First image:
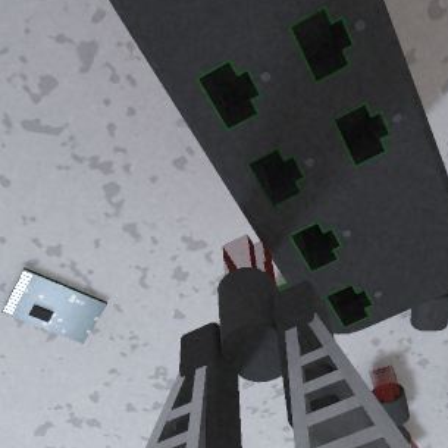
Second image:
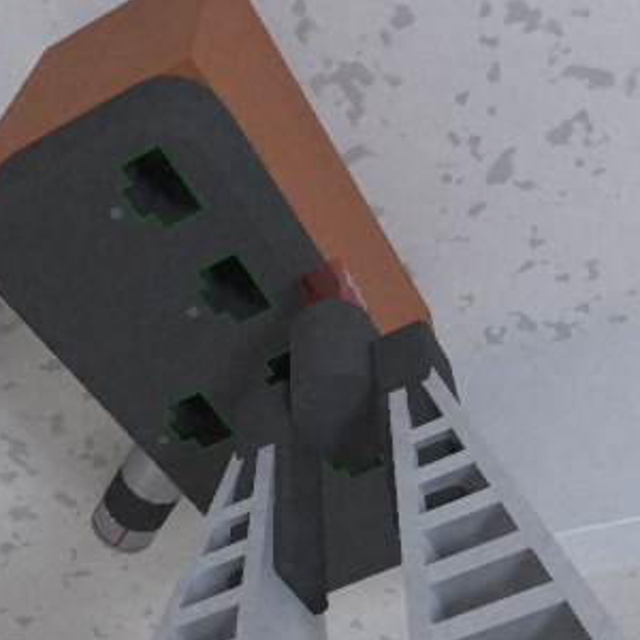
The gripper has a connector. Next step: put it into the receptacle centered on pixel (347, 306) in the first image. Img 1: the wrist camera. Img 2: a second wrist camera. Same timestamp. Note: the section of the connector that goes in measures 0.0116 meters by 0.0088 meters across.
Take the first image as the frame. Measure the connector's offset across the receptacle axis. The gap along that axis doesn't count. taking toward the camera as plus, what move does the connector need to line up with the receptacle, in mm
-23.5 mm

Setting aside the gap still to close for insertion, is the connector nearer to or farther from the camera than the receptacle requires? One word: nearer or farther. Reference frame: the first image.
nearer

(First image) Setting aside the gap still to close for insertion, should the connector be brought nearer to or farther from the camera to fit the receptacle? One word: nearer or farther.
farther

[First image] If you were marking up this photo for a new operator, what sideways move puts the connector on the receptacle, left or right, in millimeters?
Right, 22.5 mm

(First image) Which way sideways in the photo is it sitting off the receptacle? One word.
left

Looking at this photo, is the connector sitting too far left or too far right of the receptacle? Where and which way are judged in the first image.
It's sitting too far left.
